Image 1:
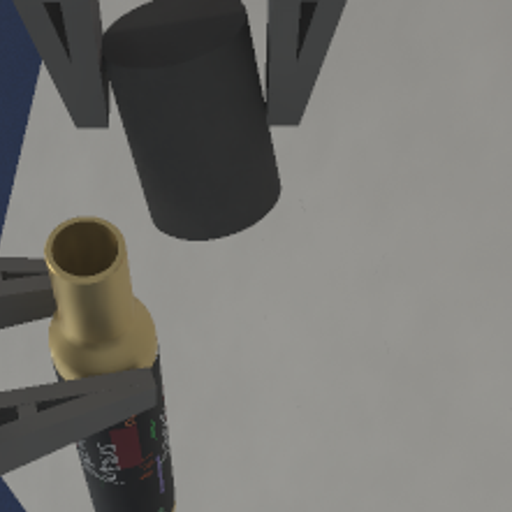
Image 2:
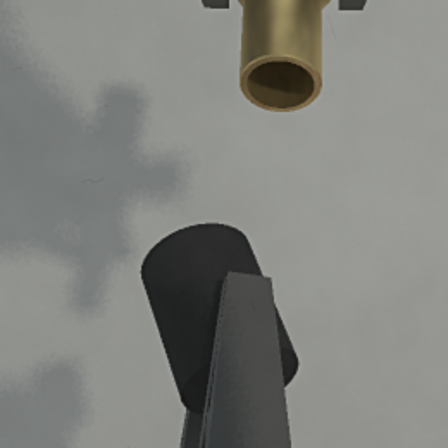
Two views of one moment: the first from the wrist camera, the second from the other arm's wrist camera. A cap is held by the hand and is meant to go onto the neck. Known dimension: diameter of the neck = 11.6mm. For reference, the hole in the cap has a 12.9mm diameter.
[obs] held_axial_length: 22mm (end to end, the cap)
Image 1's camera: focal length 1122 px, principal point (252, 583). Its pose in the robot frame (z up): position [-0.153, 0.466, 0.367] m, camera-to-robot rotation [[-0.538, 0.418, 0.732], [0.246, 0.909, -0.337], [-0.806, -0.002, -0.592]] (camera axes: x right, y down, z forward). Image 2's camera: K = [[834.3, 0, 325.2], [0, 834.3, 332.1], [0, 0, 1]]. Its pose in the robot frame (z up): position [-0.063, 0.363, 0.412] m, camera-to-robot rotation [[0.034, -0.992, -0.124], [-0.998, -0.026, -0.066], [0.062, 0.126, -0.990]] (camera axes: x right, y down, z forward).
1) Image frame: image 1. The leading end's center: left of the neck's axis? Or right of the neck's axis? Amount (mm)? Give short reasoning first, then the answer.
Leading end at (215, 201), neck at (85, 248)
Gap along the axis ≈ 19.2 mm
Pushed straight on, it lands at (217, 293)
Its miss has a component of 127.0 px right
Scale that way ≈ 7.11 px/mm
Offset = 127.0 / 7.11 = 17.9 mm
So: 17.9 mm right
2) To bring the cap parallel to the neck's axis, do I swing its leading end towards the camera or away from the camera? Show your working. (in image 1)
If it were straight, the cap would be seen about 39° from end-on
It's seen about 58° from end-on
Its rear end leans 58 - 39 = 19° away from the camera, so its leading end points towards the camera
So: away
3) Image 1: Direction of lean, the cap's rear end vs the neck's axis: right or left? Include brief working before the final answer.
Leading end at (215, 201)
20 mm back along its center line: (176, 43)
If it were straight, that would be at (213, 76)
The difference has a component of 31.0 px left
At about 9.18 px/mm, that's 31.0 / 9.18 = 3.4 mm
Its rear end leans asin(3.4 / 20) = 10° that way, so its leading end points right
So: left
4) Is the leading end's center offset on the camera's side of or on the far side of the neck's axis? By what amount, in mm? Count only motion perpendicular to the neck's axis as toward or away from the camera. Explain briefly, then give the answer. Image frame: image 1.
Image 1: leading end at (215, 201), neck at (85, 248)
Image 2: leading end at (196, 260), neck at (280, 85)
Let g be the gap along the axis, d the offset away from image 1's camera, and s the offset to the right in image 1
s ≈ 17.9 mm
In image 1 it looks 2.9 mm out along the axis: 0.61 g + 0.79 d - 0.07 s = 2.9
In image 2 it looks -11.8 mm across the axis (right is positive): 0.99 d - 0.13 s = -11.8
Solving: g = 19.2 mm, d = -9.6 mm
So: 9.6 mm to the camera's side
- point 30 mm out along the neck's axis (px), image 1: (53, 86)
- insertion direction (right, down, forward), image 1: [-0.02, 0.35, 0.94]
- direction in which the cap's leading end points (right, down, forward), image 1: [0.19, 0.61, 0.77]
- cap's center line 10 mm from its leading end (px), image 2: (215, 314)
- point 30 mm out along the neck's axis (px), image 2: (276, 271)
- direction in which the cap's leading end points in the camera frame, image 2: [-0.36, -0.79, 0.49]
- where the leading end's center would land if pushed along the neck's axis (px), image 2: (203, 155)
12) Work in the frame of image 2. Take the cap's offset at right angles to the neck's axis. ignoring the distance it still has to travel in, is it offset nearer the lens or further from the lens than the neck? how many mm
further from the lens, 17.2 mm
